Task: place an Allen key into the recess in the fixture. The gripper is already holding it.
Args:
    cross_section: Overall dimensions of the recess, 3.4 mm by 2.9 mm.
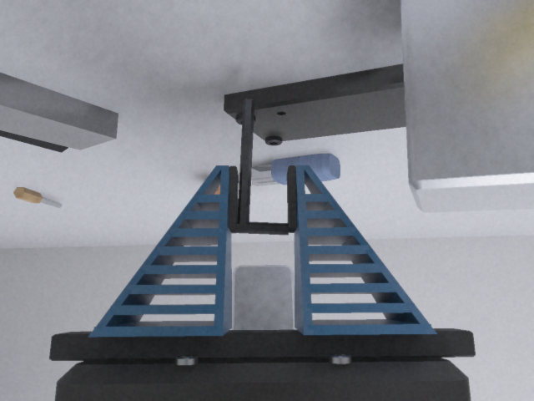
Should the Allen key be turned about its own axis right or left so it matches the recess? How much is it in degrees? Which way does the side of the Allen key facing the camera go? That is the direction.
Unclear from this view: probably between 57° left and 17° left. I'd look again from closer, or from another side.
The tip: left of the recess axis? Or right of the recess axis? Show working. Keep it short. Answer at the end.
Tip at [248, 100], recess at [281, 113]
Gap along the axis ≈ 5.6 mm
Pushed straight in, it lands at [249, 81]
Its miss has a component of 32.2 px left
Scale that way ≈ 3.33 px/mm
Offset = 32.2 / 3.33 = 9.7 mm
Final answer: left
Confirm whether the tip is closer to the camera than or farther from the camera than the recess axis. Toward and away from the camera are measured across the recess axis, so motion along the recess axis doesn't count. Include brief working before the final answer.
Tip at [248, 100], recess at [281, 113]
Gap along the axis ≈ 5.6 mm
Pushed straight in, it lands at [249, 81]
Its miss has a component of 31.5 px closer to the camera
Scale that way ≈ 1.37 px/mm
Offset = 31.5 / 1.37 = 23.0 mm
Final answer: closer
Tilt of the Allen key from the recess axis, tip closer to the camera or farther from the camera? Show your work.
If it were straight, the Allen key would be seen about 67° from end-on
It's seen about 71° from end-on
Its rear end leans 71 - 67 = 4° farther from the camera, so its tip points closer to the camera
Final answer: closer
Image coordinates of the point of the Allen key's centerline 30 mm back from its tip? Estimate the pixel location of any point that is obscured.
[243, 211]
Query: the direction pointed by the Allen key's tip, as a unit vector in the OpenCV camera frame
[0.04, -0.99, 0.10]
